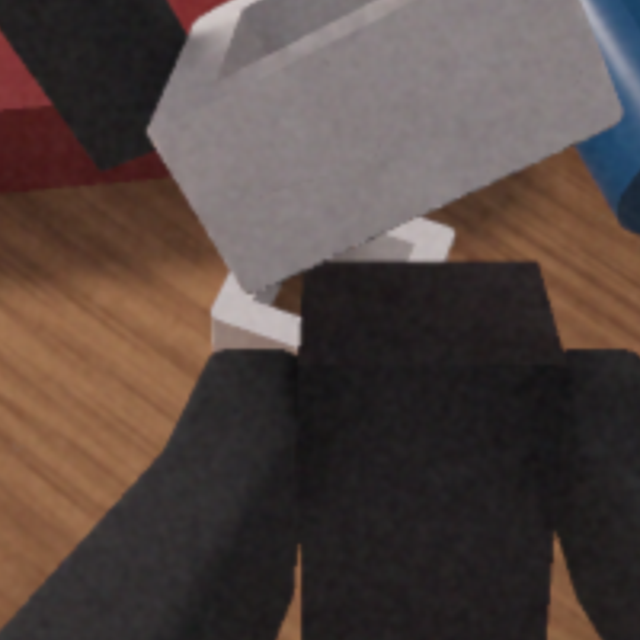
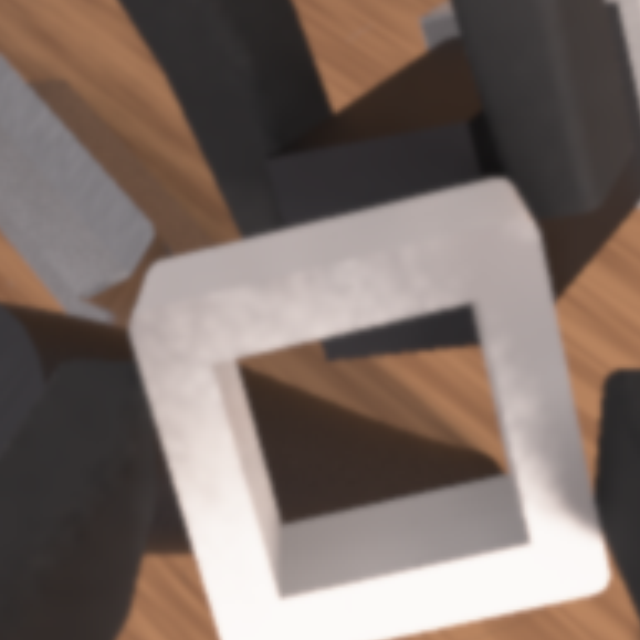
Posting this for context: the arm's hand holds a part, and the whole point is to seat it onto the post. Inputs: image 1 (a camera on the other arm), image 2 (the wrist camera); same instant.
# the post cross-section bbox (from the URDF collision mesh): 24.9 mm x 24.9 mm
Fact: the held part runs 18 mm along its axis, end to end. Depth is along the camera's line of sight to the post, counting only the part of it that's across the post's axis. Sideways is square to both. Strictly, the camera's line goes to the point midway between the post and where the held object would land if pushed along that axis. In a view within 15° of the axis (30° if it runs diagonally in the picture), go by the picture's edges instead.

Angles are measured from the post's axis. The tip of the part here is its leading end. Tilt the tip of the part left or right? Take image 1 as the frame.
Left
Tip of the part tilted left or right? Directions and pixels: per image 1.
Right
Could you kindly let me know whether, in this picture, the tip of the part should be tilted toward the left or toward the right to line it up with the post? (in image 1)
The tip should be tilted toward the left.
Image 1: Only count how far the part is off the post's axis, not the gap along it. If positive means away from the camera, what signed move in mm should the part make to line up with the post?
-11.2 mm
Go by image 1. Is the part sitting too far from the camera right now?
Yes
